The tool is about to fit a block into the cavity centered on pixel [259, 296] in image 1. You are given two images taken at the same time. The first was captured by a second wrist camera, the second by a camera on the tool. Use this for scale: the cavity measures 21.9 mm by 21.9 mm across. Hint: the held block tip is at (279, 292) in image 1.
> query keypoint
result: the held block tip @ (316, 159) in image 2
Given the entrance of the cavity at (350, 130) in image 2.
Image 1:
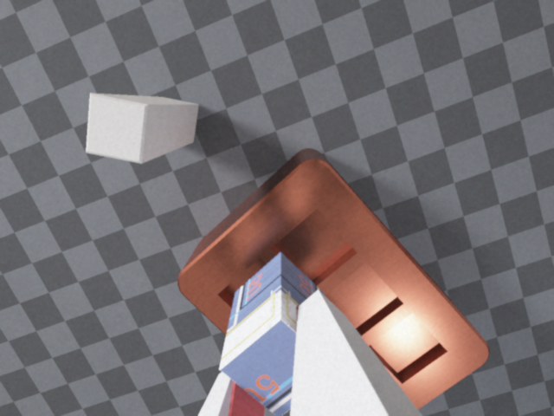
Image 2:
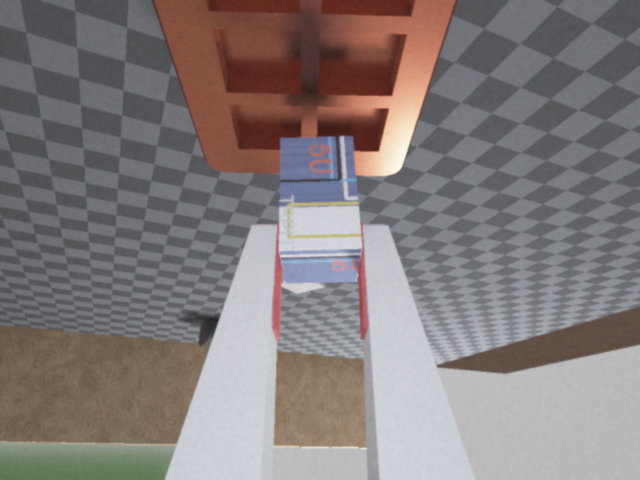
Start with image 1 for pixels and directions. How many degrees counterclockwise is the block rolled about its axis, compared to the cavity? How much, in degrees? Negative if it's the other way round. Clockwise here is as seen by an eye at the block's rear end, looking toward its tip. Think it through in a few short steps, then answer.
Across its tip, its midline runs from (257, 311) to (302, 272)
Matched to the cavity, that would run from (257, 310) to (303, 273)
So it's rolled about 2° counterclockwise
Answer: +2
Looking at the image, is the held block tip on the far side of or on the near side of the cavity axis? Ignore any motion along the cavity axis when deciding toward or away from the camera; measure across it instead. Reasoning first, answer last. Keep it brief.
Image 1: tip at (279, 292), cavity at (259, 296)
Image 2: tip at (316, 159), cavity at (350, 130)
Let g be the gap along the axis, d the offset away from image 1's camera, and s the offset to the right in image 1
s ≈ 7.2 mm
In image 1 it looks -2.2 mm out along the axis: 0.46 g + 0.89 d - 0.05 s = -2.2
In image 2 it looks 8.3 mm out along the axis: 0.77 g - 0.37 d - 0.51 s = 8.3
Solving: g = 11.7 mm, d = -8.1 mm
Answer: near side
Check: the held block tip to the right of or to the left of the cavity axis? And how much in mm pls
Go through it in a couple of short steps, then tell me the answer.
Tip at (279, 292), cavity at (259, 296)
Gap along the axis ≈ 11.5 mm
Pushed straight in, it lands at (280, 278)
Its miss has a component of 19.6 px right
Scale that way ≈ 2.72 px/mm
Offset = 19.6 / 2.72 = 7.2 mm
Answer: right, 7.2 mm
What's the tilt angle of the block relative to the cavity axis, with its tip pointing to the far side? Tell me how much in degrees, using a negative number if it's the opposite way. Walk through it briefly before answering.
If it were straight, the block would be seen about 27° from end-on
It's seen about 30° from end-on
Its rear end leans 30 - 27 = 3° to the far side, so its tip points to the near side
Answer: -3
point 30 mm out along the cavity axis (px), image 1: (252, 344)
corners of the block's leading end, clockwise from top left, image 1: (235, 291), (280, 251), (324, 293), (279, 330)
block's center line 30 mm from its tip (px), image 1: (279, 351)
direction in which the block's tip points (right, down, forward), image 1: [0.01, -0.31, 0.95]
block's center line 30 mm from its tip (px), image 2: (319, 243)
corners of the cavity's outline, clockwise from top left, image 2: (317, 106), (389, 108), (379, 152), (316, 150)
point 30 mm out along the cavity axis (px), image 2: (353, 211)
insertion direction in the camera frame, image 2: [0.00, -0.90, 0.44]
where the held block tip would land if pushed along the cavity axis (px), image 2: (317, 130)
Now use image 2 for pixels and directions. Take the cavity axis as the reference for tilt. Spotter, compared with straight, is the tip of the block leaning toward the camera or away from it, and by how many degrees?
Away from the camera, 3°
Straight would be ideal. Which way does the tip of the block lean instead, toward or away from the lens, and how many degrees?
Away from the lens, 3°
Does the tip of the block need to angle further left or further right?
Further right
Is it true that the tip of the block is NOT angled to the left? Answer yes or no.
no
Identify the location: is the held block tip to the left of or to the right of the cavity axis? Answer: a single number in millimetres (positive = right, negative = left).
-10.8
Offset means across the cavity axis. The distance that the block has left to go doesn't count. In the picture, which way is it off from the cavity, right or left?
left
